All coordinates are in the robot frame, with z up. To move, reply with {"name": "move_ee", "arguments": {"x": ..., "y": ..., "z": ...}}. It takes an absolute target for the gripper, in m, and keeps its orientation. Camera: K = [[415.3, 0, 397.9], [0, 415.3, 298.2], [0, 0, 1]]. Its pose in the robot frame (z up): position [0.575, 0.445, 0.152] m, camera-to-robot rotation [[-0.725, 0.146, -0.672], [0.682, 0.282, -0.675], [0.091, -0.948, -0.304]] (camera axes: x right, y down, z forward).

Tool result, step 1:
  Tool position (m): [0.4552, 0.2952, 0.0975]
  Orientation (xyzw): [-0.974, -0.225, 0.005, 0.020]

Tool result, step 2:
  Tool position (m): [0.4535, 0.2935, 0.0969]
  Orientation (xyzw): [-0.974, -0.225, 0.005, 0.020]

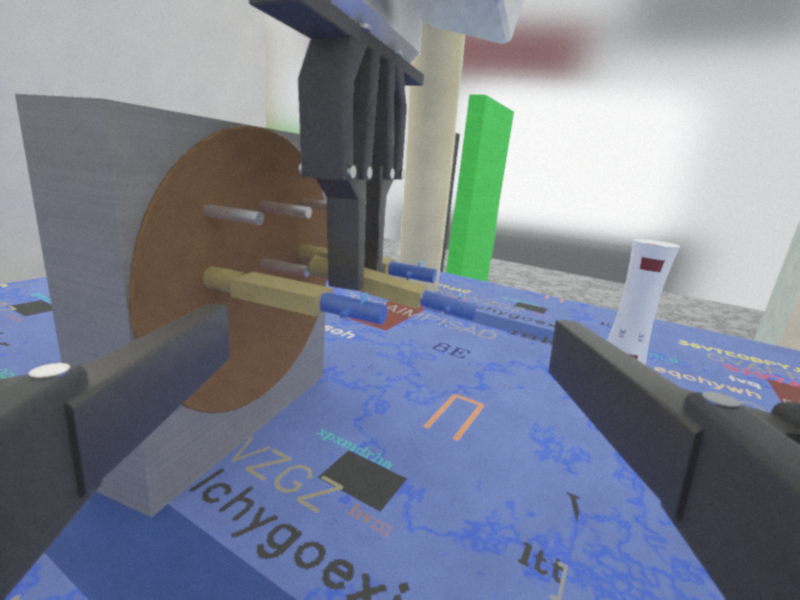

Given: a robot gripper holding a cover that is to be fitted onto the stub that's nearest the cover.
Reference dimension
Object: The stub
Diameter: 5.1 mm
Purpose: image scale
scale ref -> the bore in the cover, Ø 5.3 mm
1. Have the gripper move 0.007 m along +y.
{"name": "move_ee", "arguments": {"x": 0.4535, "y": 0.3005, "z": 0.0969}}

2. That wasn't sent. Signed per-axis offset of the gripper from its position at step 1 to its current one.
[-0.0017, -0.0017, -0.0006]

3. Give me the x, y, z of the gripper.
[0.4535, 0.2935, 0.0969]
